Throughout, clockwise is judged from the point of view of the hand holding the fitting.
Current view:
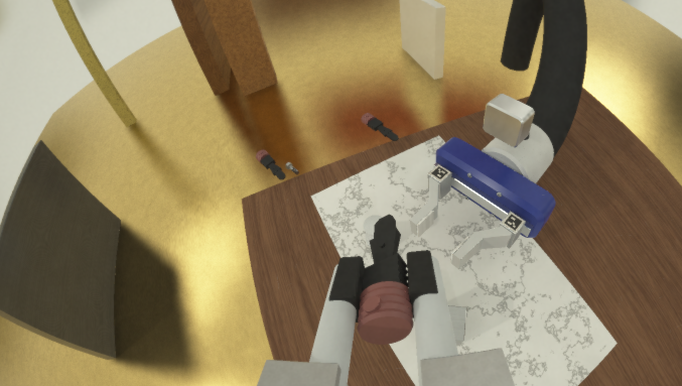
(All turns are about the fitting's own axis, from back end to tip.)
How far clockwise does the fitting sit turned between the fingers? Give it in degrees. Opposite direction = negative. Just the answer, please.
-23
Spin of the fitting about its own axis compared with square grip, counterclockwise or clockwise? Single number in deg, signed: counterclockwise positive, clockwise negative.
23
